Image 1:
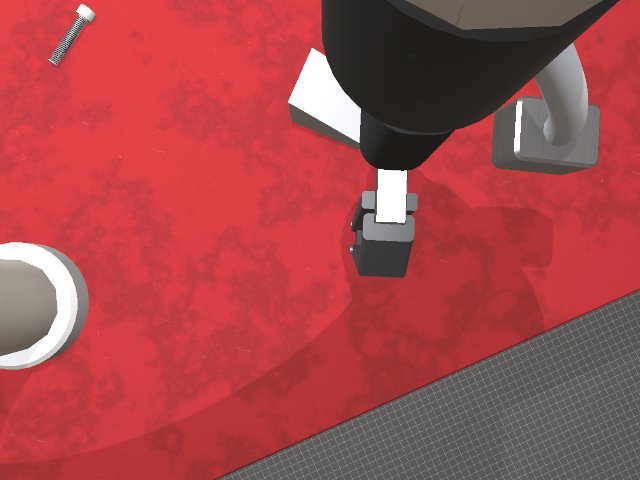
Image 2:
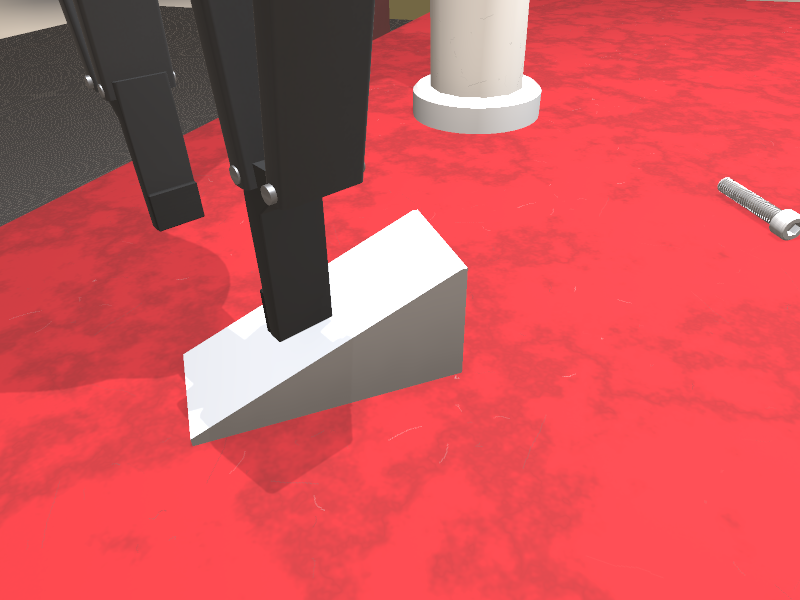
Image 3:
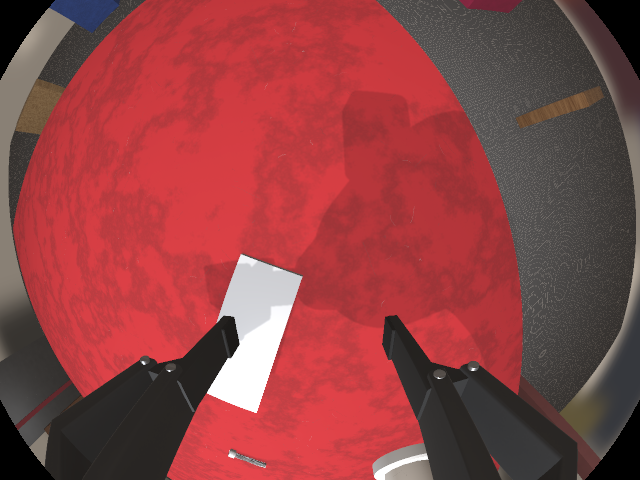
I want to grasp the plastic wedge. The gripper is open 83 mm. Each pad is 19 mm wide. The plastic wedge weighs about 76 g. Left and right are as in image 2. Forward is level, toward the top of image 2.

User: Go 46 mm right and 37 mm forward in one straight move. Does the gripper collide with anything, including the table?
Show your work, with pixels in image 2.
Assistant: Path of the gripper's tip: (231, 265) to (366, 214)
Height above the table: 27 mm to 27 mm
After 4 mm, a finger hits the plastic wedge at (344, 309).
Answer: Yes
